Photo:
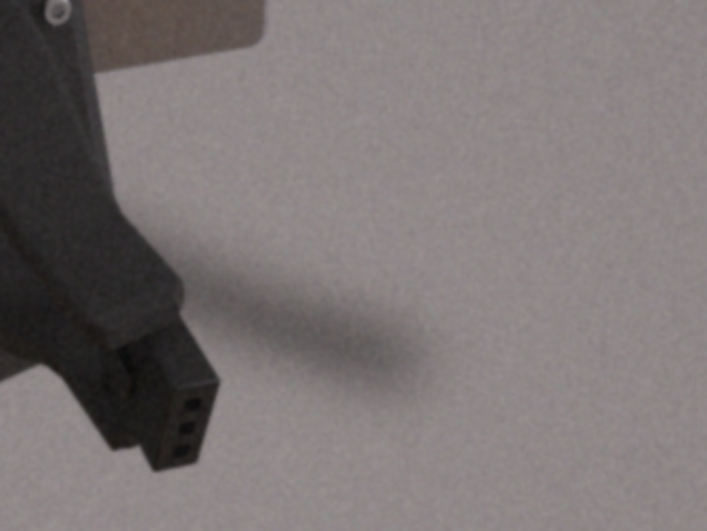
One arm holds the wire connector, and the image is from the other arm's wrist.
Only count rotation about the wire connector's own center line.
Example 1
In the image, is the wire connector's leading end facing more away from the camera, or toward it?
Toward
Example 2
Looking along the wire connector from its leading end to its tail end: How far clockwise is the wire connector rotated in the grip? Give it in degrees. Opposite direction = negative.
16
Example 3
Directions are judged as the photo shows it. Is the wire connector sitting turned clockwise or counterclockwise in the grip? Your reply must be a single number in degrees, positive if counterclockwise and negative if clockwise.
-16
